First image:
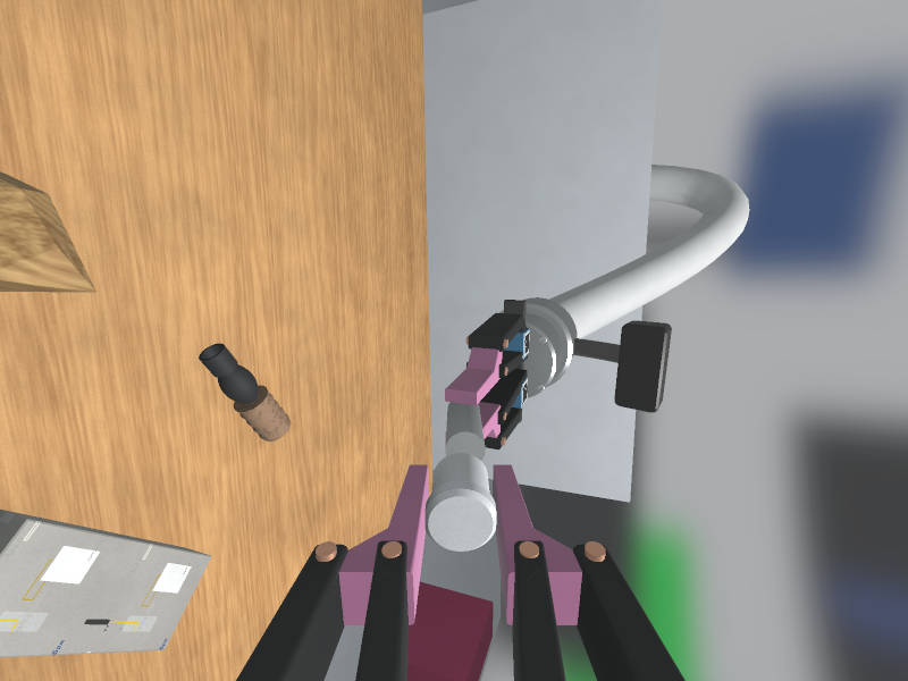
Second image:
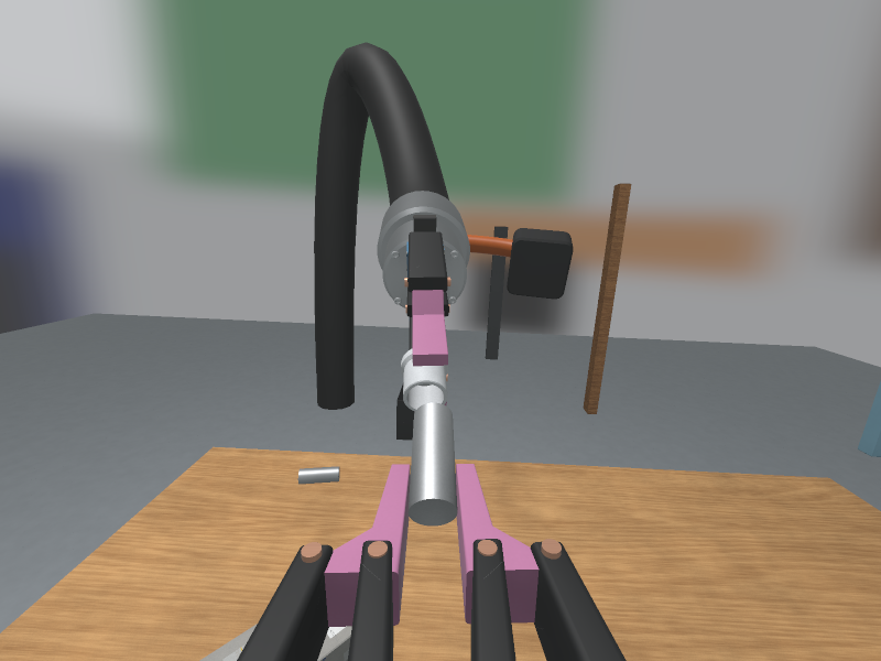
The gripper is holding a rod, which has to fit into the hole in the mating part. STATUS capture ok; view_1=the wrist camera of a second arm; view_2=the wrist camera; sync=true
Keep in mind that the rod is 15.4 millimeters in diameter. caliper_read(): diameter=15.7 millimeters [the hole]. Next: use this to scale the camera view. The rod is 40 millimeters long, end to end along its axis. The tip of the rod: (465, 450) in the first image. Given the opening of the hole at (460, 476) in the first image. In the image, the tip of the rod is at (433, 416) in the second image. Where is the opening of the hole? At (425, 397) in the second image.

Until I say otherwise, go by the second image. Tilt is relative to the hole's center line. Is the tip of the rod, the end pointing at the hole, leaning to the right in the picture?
Yes

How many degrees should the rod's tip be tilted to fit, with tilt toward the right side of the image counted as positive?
-2°

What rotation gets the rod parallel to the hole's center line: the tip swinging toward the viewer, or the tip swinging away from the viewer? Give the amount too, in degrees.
1 deg away

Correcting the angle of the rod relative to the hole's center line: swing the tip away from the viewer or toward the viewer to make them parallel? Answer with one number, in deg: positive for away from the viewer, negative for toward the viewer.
1

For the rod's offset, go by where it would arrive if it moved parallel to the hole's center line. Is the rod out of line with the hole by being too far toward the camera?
Yes

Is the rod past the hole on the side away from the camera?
No
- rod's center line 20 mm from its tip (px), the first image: (464, 427)
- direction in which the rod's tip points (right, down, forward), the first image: [0.01, 0.22, -0.98]
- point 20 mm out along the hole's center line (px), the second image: (426, 434)
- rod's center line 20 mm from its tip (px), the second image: (433, 458)
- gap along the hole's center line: 13 mm
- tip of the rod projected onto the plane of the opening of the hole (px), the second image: (432, 394)
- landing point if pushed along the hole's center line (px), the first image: (465, 469)

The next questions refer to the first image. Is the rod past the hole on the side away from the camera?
No

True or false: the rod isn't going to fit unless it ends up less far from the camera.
False

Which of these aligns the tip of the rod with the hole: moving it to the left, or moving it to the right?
left

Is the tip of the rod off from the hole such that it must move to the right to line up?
no
